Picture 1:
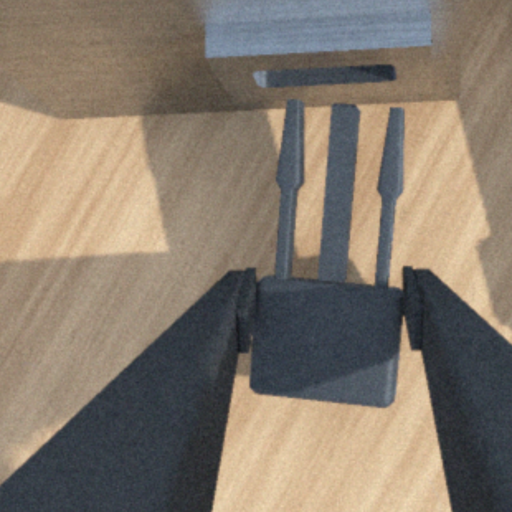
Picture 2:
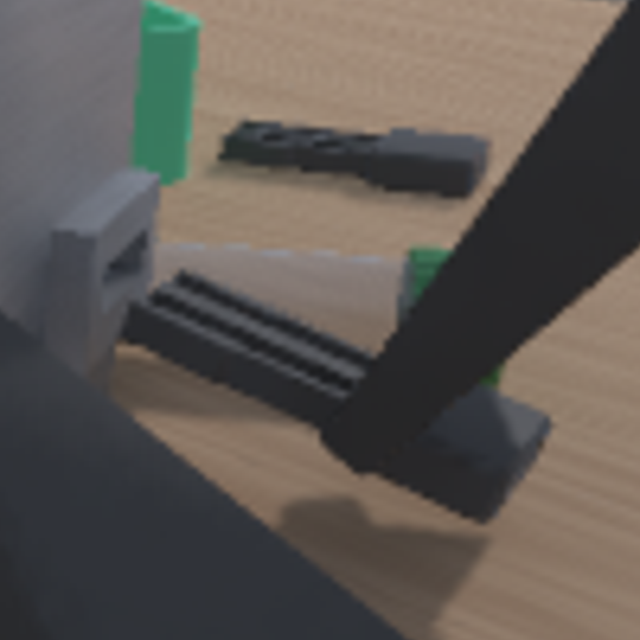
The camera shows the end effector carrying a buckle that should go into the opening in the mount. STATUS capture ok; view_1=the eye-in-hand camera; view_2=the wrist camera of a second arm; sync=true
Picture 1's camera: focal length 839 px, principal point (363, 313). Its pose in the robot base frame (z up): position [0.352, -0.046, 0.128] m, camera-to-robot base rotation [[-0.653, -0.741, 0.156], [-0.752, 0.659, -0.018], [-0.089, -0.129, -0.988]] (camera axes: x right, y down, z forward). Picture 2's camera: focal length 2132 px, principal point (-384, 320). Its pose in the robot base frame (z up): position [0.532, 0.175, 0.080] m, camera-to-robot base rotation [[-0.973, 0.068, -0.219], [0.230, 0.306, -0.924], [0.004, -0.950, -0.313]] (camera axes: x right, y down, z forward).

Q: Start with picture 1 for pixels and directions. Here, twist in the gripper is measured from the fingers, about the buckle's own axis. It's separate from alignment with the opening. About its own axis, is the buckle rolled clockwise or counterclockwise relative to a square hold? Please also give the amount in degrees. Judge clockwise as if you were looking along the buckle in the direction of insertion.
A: 8° counterclockwise
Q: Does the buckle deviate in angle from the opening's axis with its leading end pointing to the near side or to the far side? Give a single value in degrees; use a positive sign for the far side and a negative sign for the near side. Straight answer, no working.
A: -16
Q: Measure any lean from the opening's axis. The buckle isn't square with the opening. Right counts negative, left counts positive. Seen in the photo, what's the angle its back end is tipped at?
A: 5°
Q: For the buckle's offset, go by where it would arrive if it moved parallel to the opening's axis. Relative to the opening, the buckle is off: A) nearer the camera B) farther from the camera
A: B
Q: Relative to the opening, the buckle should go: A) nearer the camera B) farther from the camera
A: A
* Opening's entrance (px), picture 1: (325, 76)
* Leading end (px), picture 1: (346, 105)
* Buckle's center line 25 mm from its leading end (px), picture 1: (334, 254)
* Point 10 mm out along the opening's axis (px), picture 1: (325, 135)
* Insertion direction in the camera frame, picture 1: [-0.02, -0.99, 0.13]
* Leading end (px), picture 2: (151, 300)
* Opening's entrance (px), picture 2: (124, 269)
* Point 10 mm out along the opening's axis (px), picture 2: (202, 280)
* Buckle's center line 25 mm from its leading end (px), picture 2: (329, 382)
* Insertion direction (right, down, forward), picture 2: [-0.89, -0.14, 0.43]
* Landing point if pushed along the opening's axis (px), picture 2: (127, 297)
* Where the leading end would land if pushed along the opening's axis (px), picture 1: (346, 86)
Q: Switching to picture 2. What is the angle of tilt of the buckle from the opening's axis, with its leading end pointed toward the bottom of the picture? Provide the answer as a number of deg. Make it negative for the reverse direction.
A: -17
